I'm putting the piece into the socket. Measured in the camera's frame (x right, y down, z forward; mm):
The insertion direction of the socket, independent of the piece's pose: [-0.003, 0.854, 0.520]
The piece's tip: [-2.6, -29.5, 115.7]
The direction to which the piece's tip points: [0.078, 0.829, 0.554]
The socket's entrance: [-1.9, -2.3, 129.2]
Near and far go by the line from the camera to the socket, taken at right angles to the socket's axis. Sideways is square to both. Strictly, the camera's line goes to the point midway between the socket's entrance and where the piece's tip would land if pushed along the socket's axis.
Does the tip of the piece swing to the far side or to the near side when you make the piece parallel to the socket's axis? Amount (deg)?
near side, 2°

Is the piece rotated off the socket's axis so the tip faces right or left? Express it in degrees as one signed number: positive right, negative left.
5

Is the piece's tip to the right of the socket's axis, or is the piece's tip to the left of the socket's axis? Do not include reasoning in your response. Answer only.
left

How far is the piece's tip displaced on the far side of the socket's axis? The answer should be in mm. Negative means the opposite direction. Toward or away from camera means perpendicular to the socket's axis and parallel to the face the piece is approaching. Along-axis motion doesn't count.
3
